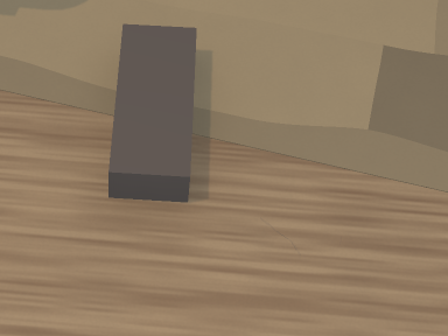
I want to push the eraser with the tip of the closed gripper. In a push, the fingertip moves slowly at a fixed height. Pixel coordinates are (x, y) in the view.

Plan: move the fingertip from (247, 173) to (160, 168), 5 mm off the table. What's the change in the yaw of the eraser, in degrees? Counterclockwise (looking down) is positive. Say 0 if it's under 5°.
-31
